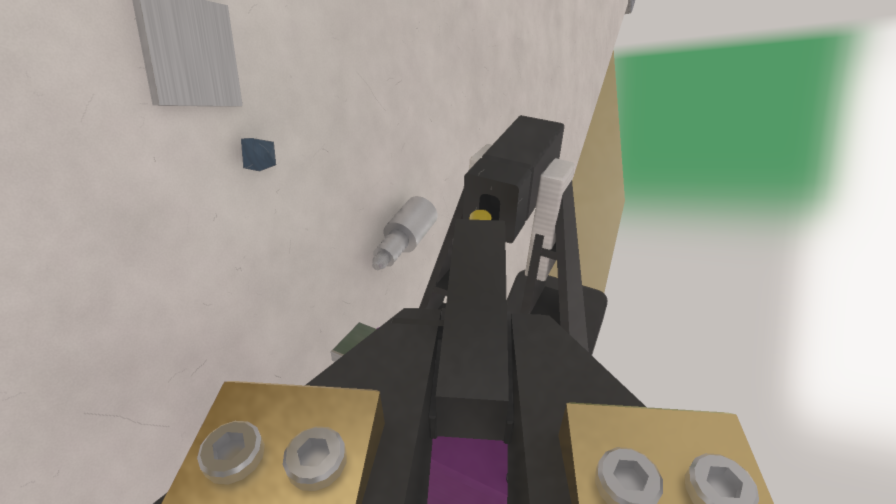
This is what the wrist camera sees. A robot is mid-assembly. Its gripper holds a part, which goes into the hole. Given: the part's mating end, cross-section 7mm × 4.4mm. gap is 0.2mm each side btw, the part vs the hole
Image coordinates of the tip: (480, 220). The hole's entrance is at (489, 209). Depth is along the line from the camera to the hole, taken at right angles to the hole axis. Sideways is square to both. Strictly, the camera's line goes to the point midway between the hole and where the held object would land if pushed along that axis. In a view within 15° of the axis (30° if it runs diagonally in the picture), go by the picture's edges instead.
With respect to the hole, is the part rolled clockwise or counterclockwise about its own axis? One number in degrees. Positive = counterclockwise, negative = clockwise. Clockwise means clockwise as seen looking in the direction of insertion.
0.0

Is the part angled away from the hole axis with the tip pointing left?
Yes

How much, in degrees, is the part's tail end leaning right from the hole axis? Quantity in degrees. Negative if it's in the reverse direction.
+19.5

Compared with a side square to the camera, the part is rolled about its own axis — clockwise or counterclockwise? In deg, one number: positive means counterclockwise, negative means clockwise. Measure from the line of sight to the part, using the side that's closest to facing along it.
0.0

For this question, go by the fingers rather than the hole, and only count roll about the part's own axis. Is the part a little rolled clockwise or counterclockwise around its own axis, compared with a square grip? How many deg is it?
0.0°
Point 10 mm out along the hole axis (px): (470, 234)
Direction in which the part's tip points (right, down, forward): [0.08, -0.64, 0.76]
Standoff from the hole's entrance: 4.6 mm
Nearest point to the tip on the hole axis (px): (480, 220)
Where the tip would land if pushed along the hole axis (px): (488, 209)
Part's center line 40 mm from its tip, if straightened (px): (375, 357)
